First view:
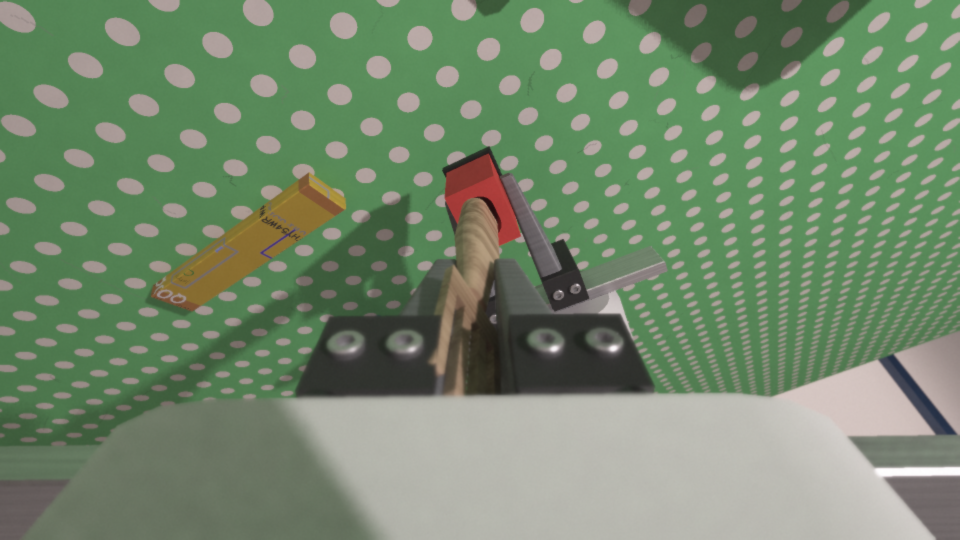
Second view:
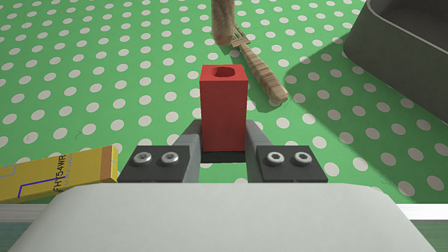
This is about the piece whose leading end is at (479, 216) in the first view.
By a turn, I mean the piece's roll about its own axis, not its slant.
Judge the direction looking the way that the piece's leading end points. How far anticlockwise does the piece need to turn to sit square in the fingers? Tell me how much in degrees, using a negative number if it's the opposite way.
-30
